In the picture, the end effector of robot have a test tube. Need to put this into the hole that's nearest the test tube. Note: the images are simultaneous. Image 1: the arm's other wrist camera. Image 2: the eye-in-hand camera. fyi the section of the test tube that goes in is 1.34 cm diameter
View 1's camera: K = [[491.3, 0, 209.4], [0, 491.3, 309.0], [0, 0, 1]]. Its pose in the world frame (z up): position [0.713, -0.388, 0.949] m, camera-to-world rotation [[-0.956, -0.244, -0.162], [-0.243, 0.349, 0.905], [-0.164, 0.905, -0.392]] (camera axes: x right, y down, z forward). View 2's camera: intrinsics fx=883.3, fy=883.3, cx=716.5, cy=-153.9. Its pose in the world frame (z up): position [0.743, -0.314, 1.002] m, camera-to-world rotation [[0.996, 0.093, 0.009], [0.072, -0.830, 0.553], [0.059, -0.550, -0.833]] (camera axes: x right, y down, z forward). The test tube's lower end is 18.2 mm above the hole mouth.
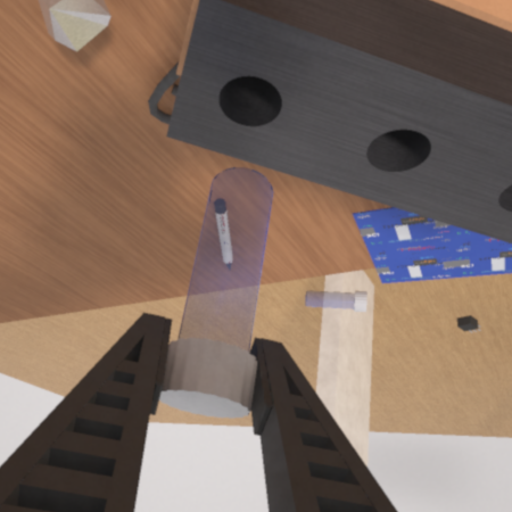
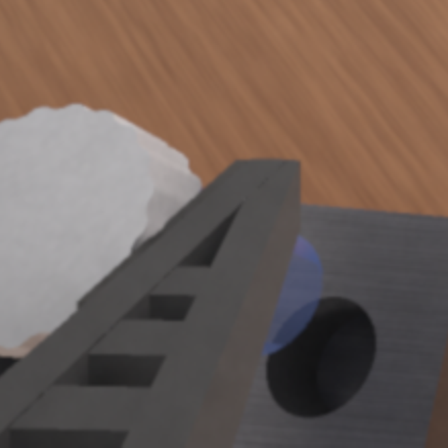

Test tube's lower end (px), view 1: (242, 186)
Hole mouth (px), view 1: (250, 102)
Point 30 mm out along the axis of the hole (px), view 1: (229, 216)
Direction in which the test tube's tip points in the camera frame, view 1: [0.17, -0.90, 0.41]
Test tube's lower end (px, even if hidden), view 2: (265, 293)
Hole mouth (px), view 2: (321, 355)
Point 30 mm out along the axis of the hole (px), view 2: (231, 335)
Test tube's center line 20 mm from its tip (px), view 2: (193, 270)
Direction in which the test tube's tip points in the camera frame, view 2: [-0.07, 0.54, 0.84]
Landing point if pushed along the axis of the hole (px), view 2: (314, 310)
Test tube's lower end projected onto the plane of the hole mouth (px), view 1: (253, 122)
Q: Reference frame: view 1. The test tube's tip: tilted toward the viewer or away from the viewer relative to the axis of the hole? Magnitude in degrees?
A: Away, 1°
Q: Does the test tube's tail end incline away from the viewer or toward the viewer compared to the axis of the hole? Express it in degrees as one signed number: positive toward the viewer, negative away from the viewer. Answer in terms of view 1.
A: +1
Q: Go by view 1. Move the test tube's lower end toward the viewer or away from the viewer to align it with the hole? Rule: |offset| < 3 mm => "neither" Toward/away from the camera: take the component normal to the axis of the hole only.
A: Toward
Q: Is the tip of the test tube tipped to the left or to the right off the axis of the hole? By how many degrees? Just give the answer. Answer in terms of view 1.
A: Right, 1°
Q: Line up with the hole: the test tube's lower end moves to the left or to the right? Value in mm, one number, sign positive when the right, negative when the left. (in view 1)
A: -1.5
